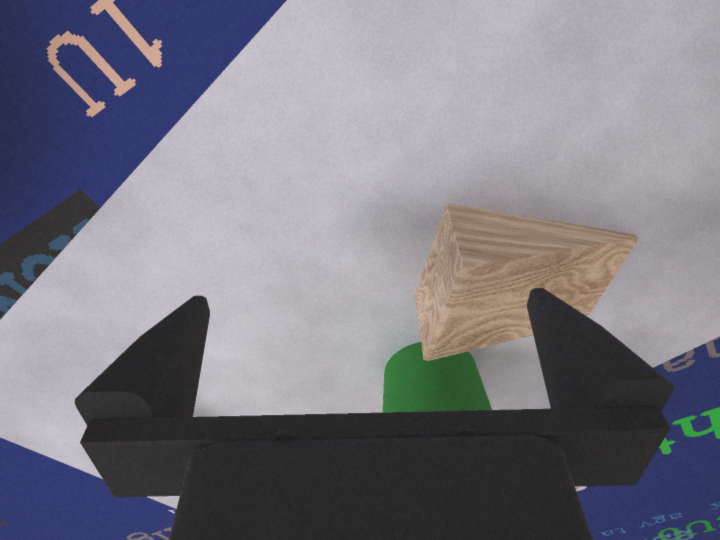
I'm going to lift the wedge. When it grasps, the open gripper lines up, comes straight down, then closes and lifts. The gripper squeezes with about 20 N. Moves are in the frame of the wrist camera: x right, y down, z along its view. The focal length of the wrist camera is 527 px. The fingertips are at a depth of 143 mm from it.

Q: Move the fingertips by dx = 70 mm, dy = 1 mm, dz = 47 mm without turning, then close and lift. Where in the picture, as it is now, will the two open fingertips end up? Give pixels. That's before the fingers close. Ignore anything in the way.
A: (439, 298) and (680, 292)

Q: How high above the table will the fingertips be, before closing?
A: 19 mm

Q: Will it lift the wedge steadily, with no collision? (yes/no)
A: no

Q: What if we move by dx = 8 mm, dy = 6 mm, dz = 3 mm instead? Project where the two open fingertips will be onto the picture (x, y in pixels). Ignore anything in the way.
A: (239, 325) and (553, 318)
